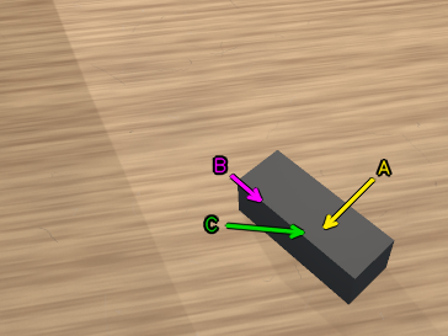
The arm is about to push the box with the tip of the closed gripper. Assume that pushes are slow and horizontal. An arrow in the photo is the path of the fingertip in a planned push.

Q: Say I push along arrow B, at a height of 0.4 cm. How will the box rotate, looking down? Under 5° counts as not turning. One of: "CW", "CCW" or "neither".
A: neither
